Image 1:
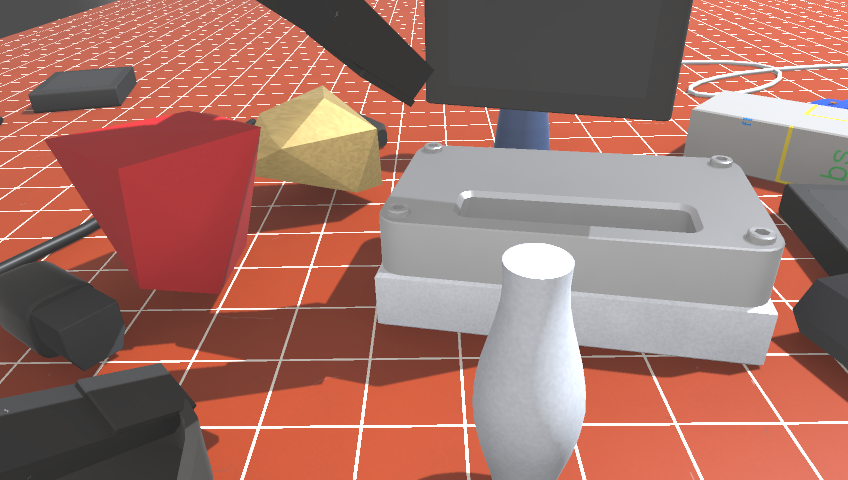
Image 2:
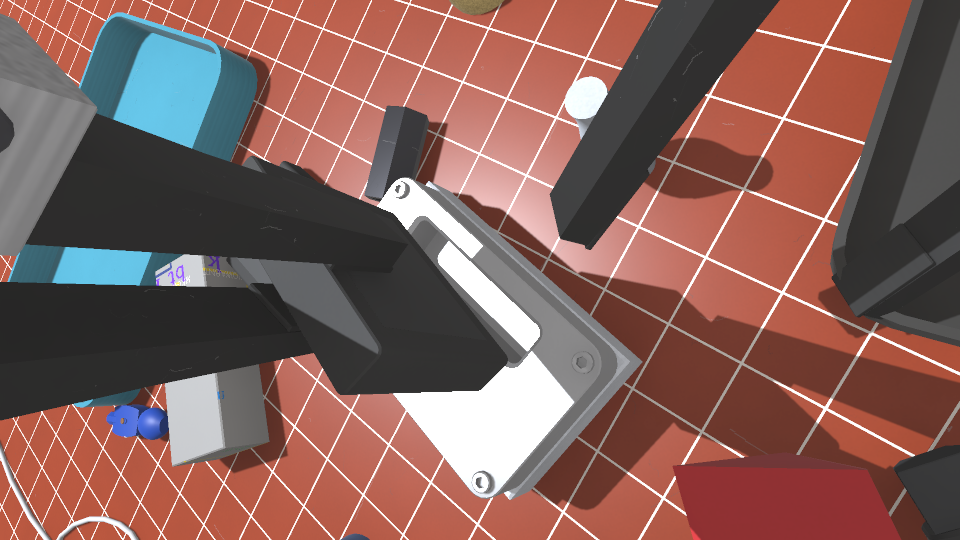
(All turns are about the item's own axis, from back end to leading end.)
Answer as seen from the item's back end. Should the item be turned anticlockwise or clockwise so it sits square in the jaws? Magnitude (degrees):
Anticlockwise, 5°
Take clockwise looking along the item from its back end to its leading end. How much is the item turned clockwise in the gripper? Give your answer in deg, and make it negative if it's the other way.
5
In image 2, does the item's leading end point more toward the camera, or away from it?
Away
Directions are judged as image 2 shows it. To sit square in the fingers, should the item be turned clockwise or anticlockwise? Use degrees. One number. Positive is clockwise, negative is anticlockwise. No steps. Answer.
-5
